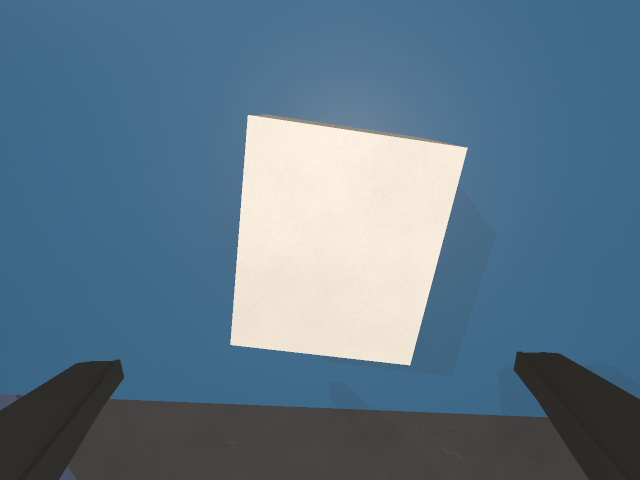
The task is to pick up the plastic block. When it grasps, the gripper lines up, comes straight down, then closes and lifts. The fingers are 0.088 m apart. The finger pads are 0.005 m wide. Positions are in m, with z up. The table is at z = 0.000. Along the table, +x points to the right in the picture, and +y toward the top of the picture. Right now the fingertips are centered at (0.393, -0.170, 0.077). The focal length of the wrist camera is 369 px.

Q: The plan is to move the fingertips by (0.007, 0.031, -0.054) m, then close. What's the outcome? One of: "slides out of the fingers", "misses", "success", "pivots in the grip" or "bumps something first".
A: success
